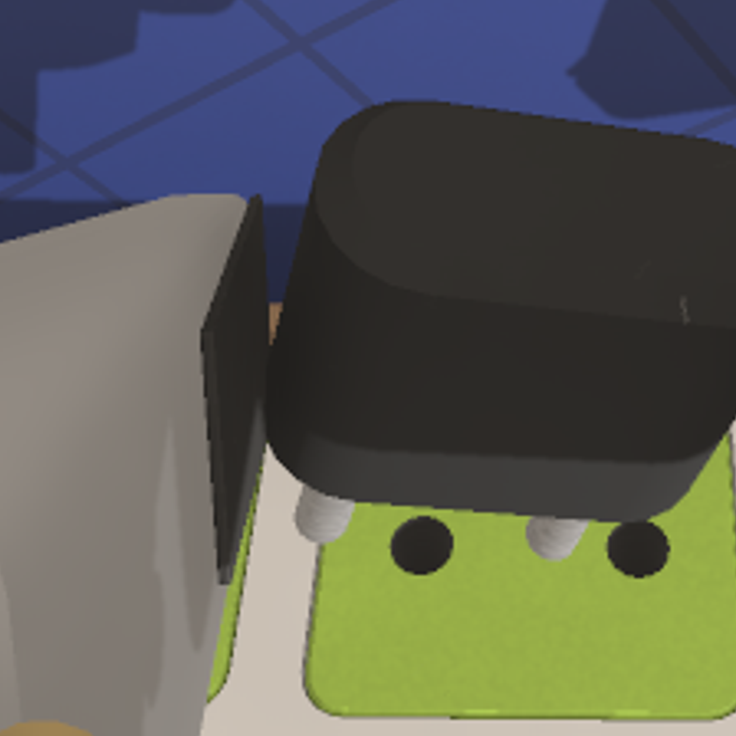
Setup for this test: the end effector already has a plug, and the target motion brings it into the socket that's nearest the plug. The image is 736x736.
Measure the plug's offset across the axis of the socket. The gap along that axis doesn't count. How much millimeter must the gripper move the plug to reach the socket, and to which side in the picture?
7.8 mm to the right
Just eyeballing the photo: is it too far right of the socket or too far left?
It's too far left.
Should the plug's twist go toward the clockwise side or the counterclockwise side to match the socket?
clockwise
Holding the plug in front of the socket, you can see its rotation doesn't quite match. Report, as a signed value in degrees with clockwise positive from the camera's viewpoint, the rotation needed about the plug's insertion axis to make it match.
+3.4 degrees
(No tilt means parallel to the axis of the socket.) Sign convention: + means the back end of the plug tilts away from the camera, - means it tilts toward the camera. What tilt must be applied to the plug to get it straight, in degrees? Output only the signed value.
+1.7
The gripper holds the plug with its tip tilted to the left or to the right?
The tip is tilted to the left.
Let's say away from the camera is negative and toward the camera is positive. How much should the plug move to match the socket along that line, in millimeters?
-3.3 mm
